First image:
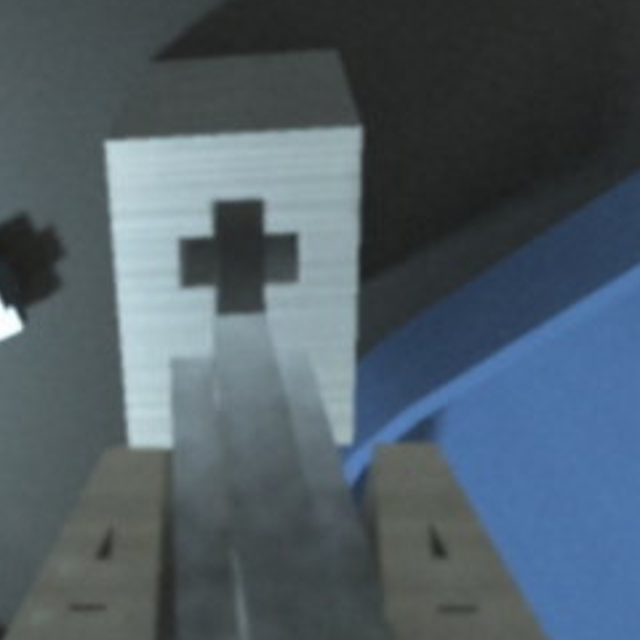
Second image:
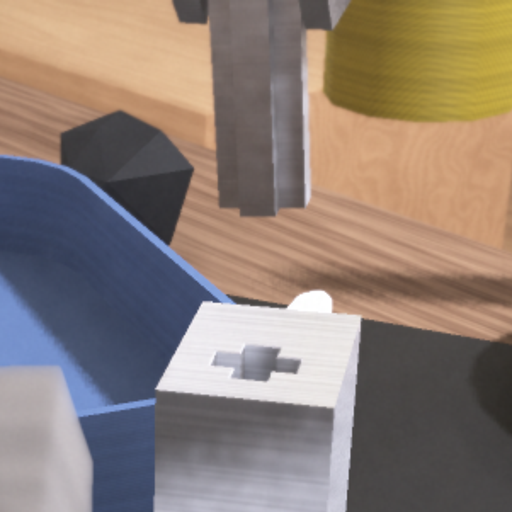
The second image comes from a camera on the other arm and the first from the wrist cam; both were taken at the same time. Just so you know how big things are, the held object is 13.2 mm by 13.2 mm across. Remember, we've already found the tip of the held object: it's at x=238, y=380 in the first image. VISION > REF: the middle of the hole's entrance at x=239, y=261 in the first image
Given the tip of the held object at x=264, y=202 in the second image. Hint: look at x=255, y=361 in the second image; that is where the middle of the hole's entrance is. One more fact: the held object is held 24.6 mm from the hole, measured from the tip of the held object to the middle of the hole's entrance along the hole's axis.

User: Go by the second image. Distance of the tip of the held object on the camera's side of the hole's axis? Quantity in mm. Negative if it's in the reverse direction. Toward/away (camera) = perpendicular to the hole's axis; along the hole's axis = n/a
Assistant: -4.1

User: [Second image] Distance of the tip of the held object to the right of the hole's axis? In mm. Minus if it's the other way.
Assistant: +0.3

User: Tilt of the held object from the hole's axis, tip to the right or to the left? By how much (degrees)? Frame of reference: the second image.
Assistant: Right, 5°

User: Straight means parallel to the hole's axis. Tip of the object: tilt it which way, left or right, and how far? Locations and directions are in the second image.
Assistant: 5° to the left

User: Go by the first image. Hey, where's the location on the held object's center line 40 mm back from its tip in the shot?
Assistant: x=273, y=598

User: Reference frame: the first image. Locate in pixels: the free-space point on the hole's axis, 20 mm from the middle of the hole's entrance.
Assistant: x=235, y=323

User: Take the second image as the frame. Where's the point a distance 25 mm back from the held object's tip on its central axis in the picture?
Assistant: x=258, y=35

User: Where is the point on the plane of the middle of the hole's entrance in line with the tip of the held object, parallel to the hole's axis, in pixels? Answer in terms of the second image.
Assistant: x=258, y=351

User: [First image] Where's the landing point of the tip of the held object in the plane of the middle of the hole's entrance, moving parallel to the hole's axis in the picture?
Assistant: x=242, y=296

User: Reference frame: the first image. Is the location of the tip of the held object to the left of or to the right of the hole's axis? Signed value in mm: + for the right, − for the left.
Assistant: +0.6
